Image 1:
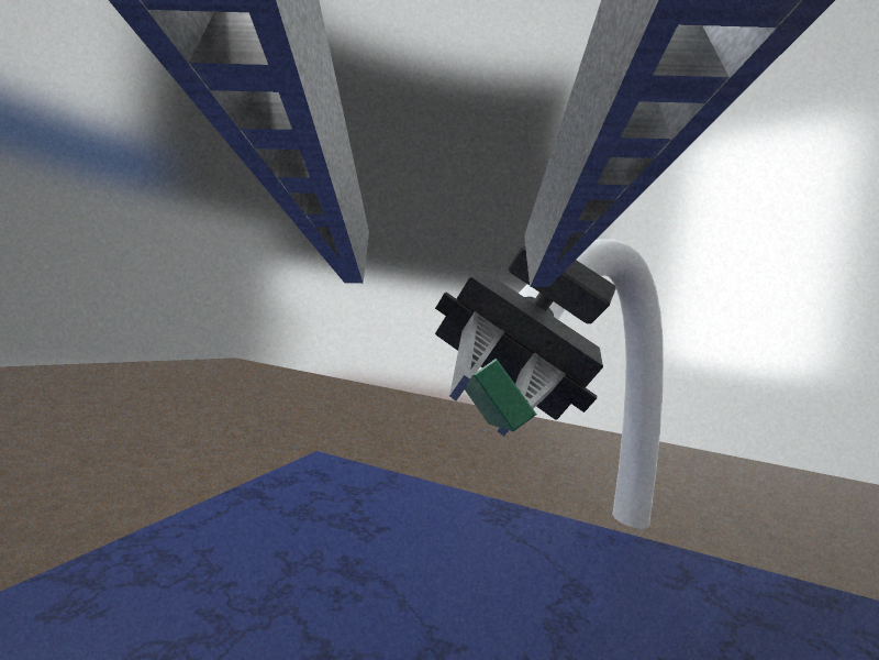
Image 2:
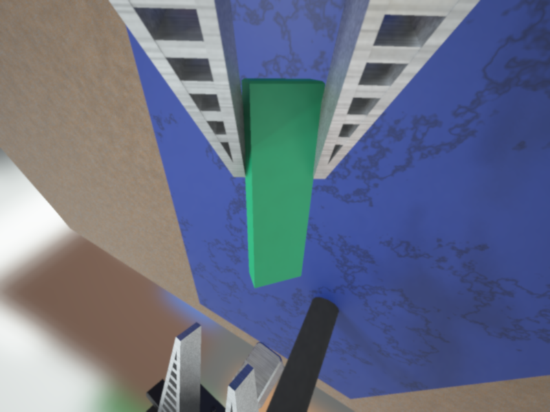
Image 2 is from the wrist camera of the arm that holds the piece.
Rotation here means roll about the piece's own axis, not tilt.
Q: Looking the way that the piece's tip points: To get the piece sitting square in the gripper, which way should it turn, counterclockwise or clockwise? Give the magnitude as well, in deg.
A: 19.4° clockwise

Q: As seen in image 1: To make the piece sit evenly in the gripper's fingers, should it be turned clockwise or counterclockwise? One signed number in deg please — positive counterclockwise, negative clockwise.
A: +19.4

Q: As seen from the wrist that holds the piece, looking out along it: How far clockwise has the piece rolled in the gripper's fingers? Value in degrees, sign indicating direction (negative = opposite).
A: -19.4

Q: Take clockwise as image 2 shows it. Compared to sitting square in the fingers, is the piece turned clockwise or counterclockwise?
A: counterclockwise

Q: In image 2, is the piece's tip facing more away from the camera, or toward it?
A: away
